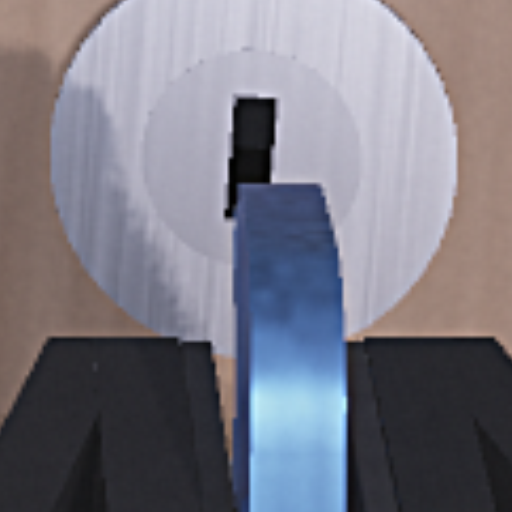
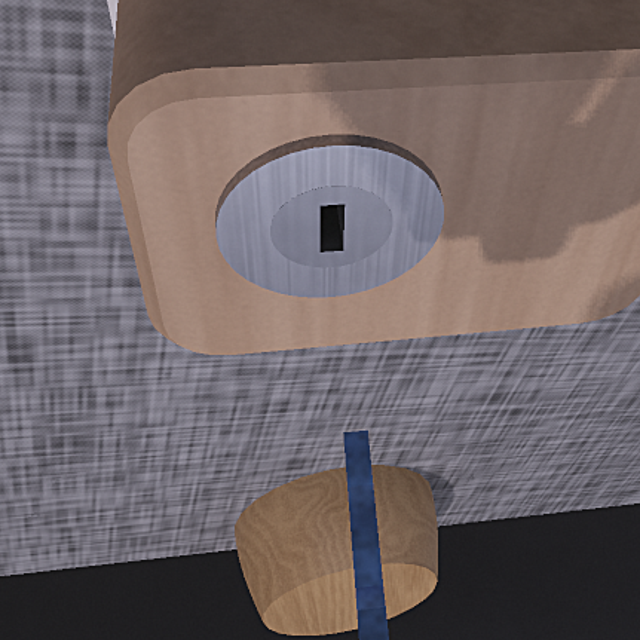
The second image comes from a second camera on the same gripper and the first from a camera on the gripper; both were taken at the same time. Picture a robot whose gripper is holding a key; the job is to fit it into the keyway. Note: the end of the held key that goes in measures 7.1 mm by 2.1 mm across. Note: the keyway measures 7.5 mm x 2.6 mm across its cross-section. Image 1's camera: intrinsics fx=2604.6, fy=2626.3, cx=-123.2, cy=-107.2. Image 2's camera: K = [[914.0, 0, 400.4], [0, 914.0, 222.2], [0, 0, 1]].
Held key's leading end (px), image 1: (254, 260)
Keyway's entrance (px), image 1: (251, 158)
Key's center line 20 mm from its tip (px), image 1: (269, 378)
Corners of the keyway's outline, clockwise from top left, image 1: (234, 94), (278, 98), (267, 223), (224, 218)
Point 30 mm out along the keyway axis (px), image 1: (244, 278)
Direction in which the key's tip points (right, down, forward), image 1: [0.11, -0.11, 0.99]
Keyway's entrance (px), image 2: (332, 228)
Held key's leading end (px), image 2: (356, 437)
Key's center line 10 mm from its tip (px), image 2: (365, 548)
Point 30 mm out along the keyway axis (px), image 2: (368, 494)
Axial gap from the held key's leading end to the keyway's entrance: 24.7 mm
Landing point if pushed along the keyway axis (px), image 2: (327, 226)
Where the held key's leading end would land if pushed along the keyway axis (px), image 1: (258, 165)
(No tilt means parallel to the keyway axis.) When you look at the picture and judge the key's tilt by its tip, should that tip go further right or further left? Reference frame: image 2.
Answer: The tip should go further left.
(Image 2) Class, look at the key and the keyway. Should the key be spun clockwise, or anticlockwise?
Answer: clockwise
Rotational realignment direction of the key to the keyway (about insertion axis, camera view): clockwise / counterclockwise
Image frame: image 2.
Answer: clockwise
